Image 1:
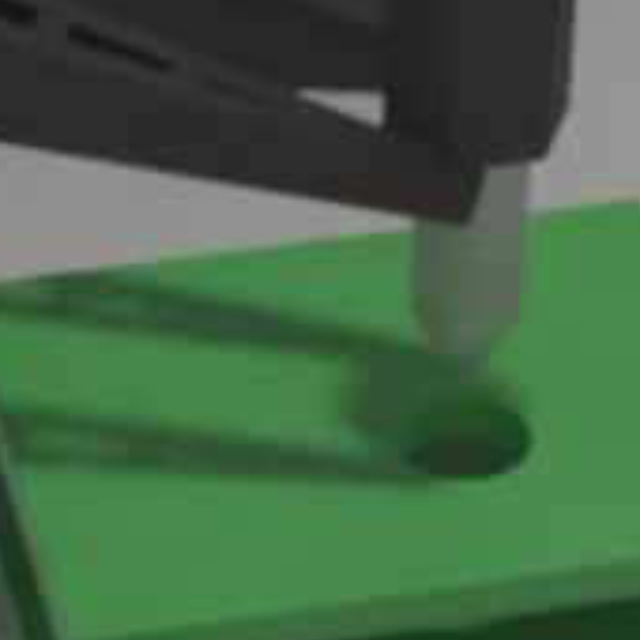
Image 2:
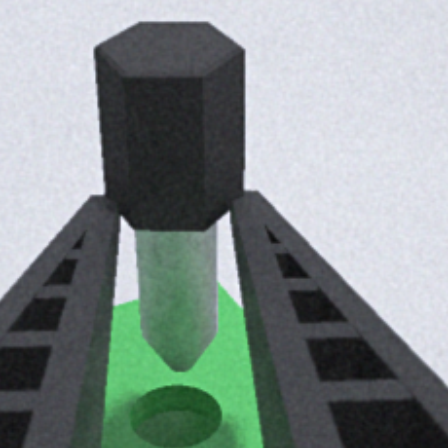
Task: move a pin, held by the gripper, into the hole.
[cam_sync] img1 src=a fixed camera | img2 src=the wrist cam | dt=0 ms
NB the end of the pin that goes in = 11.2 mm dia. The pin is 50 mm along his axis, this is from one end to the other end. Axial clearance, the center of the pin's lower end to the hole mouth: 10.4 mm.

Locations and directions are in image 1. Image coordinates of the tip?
(462, 361)
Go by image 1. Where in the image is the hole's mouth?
(463, 437)
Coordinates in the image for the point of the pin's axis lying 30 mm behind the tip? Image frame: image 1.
(476, 106)
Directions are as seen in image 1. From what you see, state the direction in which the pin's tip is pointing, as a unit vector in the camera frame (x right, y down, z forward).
[-0.02, 0.73, 0.68]
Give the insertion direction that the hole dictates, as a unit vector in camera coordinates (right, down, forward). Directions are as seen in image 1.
[-0.02, 0.73, 0.68]
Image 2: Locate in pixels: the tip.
(180, 364)
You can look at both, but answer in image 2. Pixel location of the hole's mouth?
(175, 415)
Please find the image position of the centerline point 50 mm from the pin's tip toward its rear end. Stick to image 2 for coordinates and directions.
(168, 48)
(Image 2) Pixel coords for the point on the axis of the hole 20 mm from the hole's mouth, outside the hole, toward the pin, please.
(171, 310)
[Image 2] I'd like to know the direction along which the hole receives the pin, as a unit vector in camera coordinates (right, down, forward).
[0.02, 0.84, 0.54]
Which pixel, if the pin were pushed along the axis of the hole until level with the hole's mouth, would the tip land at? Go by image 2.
(182, 416)
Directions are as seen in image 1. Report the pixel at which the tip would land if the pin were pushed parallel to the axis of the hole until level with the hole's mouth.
(458, 443)
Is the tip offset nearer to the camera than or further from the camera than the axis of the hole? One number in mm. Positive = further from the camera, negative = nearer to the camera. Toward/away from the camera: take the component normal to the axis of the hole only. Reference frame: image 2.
0
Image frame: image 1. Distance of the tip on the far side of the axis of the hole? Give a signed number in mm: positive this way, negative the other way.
-1
